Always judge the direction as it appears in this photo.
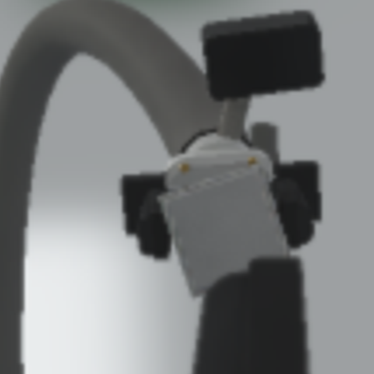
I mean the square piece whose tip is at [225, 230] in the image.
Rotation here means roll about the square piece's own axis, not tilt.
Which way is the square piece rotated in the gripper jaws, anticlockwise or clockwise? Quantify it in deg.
Anticlockwise, 13.9°
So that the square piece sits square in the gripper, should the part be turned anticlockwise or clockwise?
Clockwise
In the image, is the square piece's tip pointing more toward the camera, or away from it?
Toward
